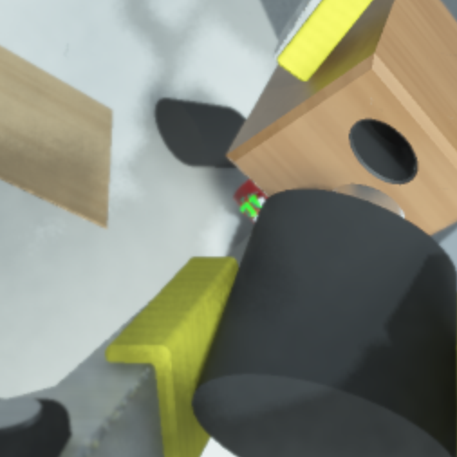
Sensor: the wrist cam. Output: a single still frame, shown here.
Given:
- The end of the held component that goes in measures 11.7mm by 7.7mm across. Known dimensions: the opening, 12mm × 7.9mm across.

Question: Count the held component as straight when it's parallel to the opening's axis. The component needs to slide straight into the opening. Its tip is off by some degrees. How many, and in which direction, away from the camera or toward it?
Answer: 6 degrees, away from the camera.
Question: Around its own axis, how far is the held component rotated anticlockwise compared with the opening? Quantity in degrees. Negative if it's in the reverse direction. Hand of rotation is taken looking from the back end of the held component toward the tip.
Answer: +24
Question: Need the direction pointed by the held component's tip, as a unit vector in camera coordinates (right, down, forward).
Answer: [0.03, -0.56, 0.83]
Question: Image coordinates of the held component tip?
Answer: x=367, y=208
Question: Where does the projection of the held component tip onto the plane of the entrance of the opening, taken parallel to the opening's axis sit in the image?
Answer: x=380, y=163
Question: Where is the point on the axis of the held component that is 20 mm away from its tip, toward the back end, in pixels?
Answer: x=353, y=294
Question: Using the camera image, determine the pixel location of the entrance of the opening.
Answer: x=383, y=152
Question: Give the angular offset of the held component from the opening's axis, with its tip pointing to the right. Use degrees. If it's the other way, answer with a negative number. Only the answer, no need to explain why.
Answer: -4
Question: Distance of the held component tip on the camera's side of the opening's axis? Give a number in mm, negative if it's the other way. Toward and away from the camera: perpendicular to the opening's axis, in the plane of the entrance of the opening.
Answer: -2.2
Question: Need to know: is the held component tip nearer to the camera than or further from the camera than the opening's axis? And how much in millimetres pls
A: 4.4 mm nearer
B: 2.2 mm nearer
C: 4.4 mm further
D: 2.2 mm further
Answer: D
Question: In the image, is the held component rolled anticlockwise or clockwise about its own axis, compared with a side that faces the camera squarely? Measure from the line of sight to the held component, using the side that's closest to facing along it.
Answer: clockwise
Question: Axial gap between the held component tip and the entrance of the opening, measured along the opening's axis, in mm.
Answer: 11.8 mm
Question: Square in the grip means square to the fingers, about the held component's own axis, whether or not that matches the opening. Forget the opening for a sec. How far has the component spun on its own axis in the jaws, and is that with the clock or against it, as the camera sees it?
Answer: 28 degrees with the clock
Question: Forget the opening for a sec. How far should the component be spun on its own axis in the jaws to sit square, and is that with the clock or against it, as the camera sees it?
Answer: 28 degrees against the clock
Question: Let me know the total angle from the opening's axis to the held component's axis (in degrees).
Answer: 7
